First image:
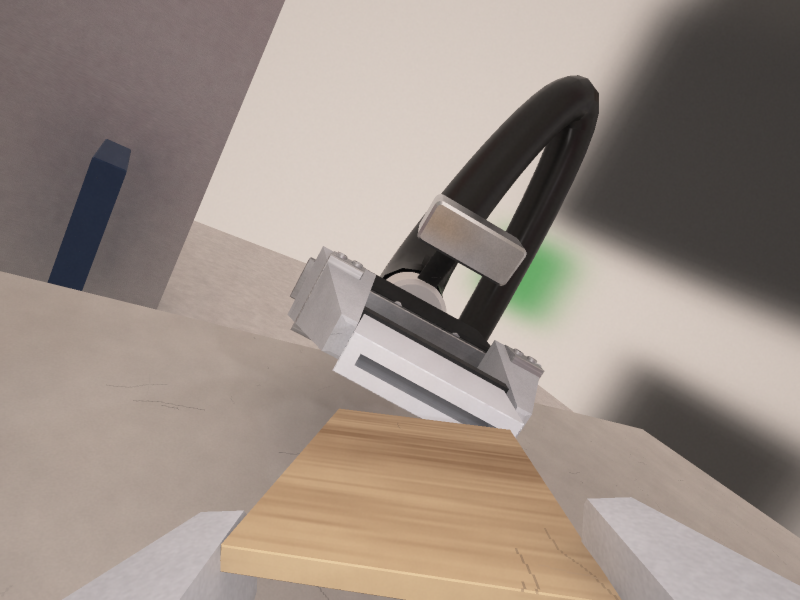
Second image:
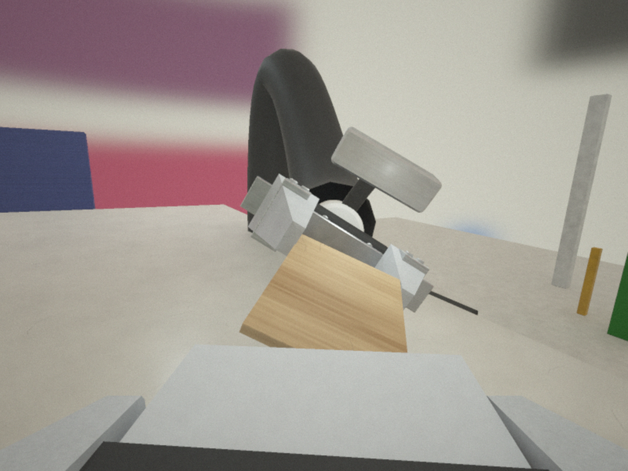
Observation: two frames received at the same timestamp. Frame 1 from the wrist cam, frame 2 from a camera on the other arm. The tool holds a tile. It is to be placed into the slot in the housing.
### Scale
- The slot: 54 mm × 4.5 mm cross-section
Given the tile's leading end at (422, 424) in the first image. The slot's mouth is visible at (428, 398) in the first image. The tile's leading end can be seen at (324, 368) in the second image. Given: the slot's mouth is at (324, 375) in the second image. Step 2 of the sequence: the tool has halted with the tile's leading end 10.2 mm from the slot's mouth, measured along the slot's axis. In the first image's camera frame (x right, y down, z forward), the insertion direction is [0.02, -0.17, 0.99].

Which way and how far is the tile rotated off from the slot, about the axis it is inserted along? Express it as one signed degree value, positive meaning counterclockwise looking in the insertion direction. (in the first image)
+24°
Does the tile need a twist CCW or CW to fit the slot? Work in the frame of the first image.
It needs a 24° twist CW.
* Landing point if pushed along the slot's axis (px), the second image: (322, 393)
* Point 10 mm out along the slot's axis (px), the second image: (325, 352)
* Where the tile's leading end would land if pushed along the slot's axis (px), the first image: (421, 410)
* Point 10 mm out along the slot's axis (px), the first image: (430, 410)
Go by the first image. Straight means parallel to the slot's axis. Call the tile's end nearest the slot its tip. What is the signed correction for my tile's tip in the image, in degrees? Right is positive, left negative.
-2°
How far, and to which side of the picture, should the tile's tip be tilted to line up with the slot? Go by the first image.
2° to the left
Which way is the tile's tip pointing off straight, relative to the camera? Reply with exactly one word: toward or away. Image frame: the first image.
away
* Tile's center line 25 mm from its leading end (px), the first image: (421, 453)
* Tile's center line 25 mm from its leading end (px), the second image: (335, 317)
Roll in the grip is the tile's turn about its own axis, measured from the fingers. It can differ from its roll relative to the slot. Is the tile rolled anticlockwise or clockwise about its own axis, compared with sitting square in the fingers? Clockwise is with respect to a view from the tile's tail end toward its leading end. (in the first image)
Clockwise
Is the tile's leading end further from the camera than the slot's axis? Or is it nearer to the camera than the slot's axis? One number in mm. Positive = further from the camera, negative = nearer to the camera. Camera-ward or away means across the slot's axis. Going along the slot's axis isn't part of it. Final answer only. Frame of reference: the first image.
4
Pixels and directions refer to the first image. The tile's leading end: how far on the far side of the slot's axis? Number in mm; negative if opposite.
4
